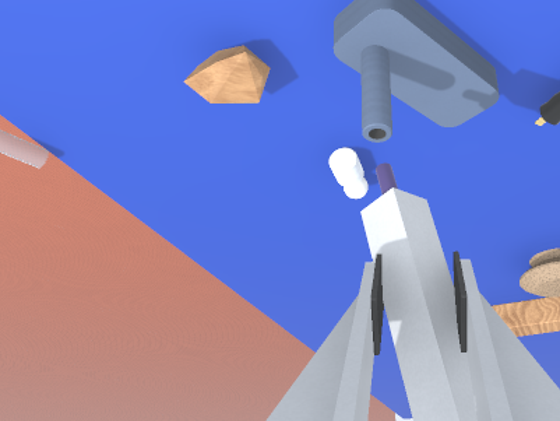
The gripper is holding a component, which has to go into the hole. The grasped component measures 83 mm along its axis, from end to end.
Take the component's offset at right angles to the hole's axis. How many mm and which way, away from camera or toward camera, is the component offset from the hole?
2.2 mm away from the camera.
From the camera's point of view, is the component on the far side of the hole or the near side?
The far side
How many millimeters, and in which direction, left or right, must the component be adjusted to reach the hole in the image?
1.5 mm, left
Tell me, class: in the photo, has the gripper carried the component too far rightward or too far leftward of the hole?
It has carried it too far rightward.
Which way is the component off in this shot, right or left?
It's off to the right.
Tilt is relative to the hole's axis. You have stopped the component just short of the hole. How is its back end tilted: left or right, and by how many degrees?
Right, 12°
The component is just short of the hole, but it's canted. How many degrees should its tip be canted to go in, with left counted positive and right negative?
-12°
